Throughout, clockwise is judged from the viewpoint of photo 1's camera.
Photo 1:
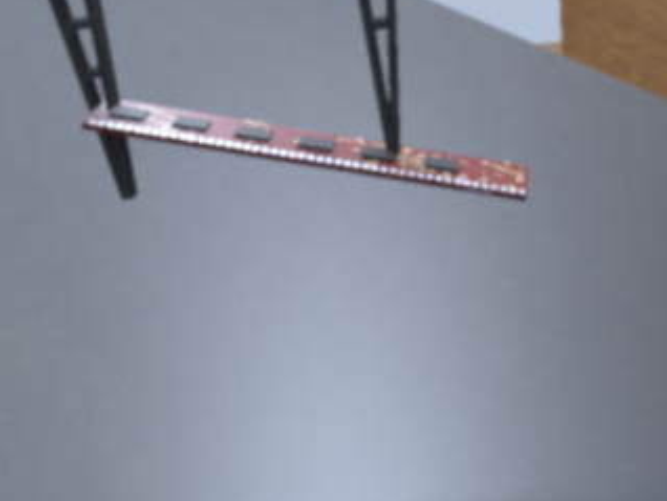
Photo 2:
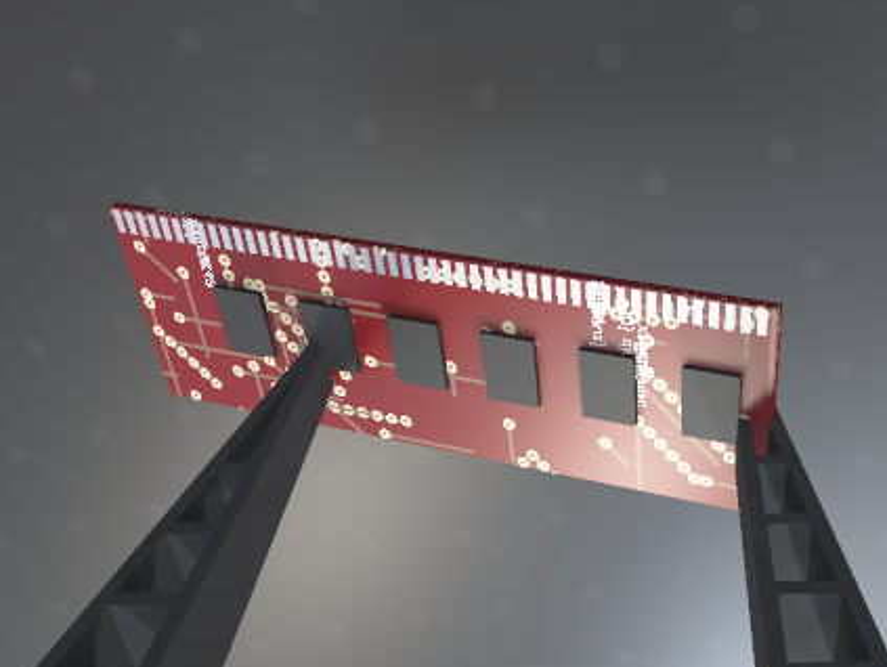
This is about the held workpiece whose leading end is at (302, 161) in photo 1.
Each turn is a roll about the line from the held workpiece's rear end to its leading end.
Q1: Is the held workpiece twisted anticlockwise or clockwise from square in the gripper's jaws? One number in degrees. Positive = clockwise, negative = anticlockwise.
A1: 19

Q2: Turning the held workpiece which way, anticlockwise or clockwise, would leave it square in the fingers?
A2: Anticlockwise
